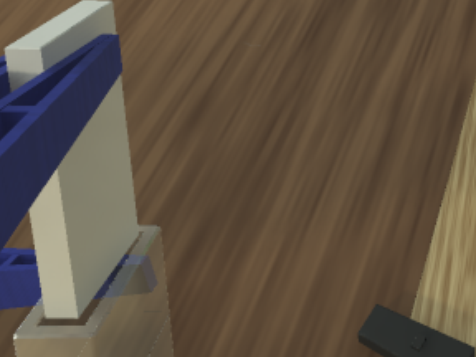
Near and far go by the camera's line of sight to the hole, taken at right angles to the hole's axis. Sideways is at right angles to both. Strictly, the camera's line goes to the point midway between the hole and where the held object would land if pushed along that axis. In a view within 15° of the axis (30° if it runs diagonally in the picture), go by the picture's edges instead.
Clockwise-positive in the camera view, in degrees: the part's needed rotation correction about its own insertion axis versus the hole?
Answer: -3°

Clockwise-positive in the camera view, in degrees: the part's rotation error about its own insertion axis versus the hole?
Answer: 3°
